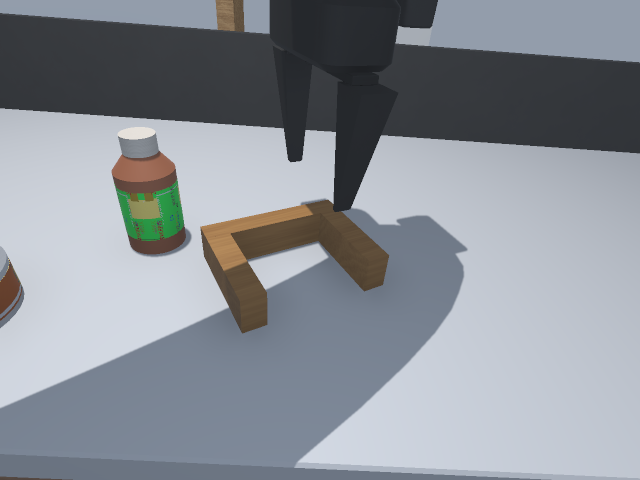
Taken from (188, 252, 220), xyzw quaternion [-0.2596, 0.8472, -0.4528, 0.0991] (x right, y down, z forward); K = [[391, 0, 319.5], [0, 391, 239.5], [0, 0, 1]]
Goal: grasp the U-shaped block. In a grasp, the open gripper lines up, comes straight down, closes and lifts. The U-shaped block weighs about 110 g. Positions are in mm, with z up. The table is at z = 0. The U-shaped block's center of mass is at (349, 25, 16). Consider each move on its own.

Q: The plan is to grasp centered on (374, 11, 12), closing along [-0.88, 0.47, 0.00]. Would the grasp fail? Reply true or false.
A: false

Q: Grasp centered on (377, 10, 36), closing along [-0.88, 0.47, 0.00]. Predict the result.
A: The fingers miss it, and close on air.

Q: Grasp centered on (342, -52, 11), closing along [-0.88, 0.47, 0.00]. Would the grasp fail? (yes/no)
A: yes

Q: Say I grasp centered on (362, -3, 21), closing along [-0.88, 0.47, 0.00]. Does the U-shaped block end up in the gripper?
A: Yes

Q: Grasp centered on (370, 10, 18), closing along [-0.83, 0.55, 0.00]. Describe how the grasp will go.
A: It's held firmly, and lifts cleanly.

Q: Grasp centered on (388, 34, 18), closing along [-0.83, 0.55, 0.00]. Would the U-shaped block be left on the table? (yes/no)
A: no

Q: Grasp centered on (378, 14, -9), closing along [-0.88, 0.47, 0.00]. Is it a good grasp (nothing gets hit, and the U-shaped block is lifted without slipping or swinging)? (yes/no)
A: no

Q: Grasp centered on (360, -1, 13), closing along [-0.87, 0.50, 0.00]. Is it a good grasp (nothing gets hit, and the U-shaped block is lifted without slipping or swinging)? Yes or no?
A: Yes
